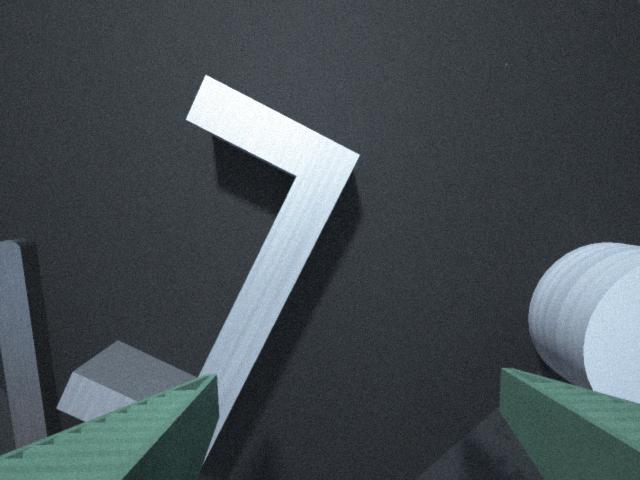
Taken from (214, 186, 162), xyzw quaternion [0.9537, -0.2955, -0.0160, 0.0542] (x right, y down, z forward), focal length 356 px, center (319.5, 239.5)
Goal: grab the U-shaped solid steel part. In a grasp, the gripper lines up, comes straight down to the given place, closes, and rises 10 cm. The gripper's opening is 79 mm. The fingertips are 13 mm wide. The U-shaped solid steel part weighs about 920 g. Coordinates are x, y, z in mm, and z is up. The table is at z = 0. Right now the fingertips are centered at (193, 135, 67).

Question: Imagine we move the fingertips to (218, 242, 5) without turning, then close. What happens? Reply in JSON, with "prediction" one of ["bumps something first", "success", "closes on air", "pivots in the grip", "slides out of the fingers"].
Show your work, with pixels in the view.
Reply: Open fingertips: (158, 85) and (345, 81)
Their height above the table: 5 mm
Way in: clear.
The fingers overlap it by 26 mm from their tips.
They meet a corner or a slope.
That's too steep for friction to hold.
Answer: {"prediction": "slides out of the fingers"}

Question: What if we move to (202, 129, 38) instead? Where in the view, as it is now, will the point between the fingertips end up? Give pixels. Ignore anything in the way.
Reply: (381, 349)
